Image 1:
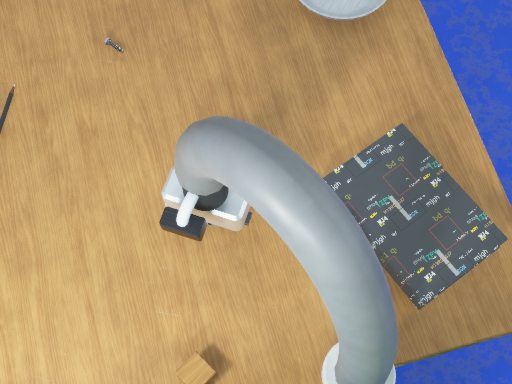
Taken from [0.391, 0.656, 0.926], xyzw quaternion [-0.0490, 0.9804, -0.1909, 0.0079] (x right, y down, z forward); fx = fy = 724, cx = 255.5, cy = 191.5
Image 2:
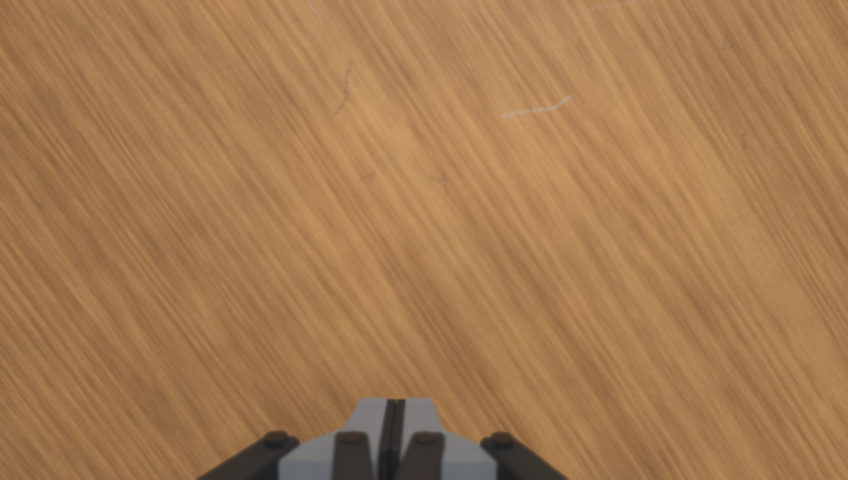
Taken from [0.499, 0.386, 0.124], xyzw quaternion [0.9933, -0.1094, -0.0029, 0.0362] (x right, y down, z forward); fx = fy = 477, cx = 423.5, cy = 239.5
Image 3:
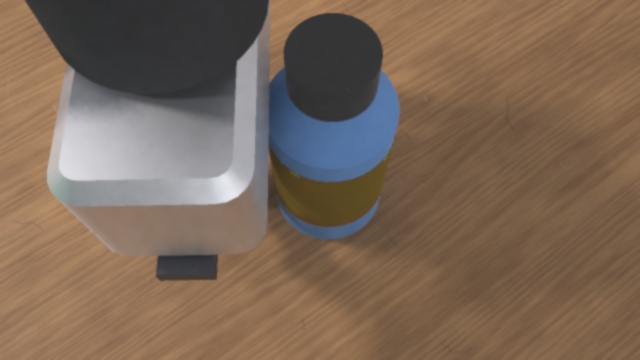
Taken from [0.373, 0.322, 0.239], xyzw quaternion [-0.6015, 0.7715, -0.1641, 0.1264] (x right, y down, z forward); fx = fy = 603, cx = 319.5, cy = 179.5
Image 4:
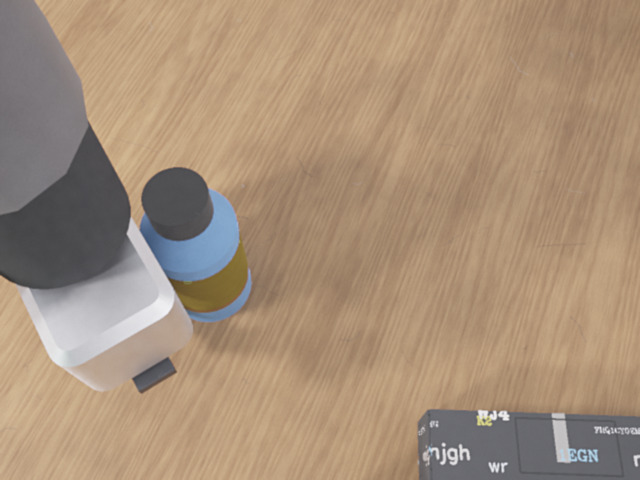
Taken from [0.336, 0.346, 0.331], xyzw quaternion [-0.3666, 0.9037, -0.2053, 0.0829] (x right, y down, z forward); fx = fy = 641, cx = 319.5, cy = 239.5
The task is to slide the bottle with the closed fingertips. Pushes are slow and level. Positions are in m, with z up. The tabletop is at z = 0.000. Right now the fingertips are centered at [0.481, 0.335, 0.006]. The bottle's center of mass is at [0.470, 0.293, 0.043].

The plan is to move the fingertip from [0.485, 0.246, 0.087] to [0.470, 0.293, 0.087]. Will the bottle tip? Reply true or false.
true
